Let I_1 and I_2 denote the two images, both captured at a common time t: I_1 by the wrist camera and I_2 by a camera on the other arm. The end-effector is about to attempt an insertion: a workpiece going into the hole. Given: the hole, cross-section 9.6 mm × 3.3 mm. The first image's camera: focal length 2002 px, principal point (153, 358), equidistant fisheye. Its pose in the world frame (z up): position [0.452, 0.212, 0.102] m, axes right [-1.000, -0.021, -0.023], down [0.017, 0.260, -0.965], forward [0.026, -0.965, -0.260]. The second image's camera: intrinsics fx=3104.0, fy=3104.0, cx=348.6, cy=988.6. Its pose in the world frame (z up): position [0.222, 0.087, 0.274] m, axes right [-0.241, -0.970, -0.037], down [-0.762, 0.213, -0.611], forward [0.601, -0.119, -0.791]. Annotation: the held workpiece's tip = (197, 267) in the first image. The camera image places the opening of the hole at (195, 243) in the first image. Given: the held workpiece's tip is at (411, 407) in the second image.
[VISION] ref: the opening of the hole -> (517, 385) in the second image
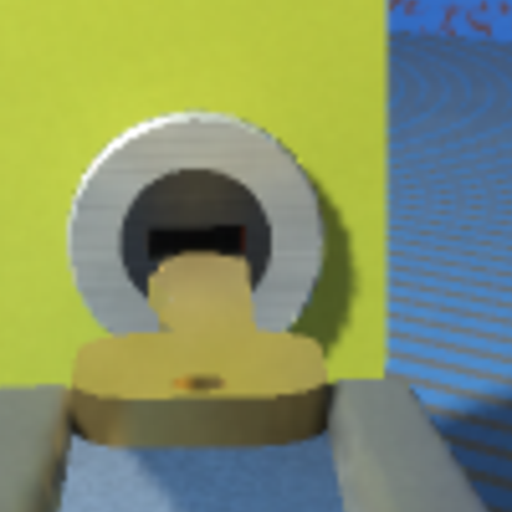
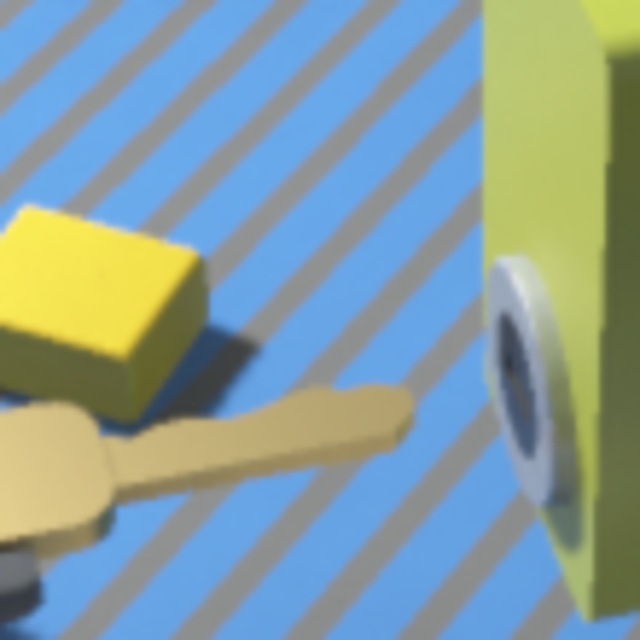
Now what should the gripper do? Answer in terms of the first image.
It's lined up and straight, so slide it straight in.
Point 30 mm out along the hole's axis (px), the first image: (195, 316)
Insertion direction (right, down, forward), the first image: [0.02, -0.26, 0.97]
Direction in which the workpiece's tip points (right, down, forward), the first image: [0.02, -0.26, 0.97]
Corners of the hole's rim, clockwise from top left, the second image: (504, 342), (530, 403), (529, 428), (504, 367)
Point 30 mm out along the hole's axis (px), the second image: (228, 442)
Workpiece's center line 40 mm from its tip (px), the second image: (22, 484)
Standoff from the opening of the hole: 11 mm
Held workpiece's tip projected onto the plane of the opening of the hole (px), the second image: (517, 386)
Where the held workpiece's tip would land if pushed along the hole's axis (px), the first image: (197, 243)
